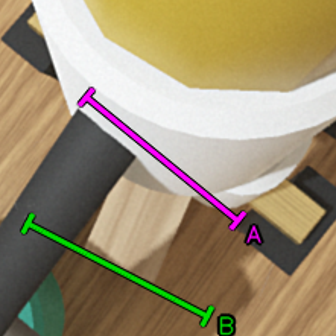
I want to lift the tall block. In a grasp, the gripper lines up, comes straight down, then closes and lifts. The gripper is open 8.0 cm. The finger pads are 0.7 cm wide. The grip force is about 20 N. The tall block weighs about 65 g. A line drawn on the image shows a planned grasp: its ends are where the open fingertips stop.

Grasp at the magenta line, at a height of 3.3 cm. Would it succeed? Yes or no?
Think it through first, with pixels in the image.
Open fingertips: (86, 97) and (237, 220)
Way in: clear.
The fingers overlap it by 3.1 cm from their tips.
Width at the pads: 3.2 cm
Once gripped, the pads press on it about 5° from head-on.
Weight: about 65 g
Center of mass: (148, 199), 1.7 cm horizontally from the middle of where it's gripped
The pads can hold that.
Answer: Yes
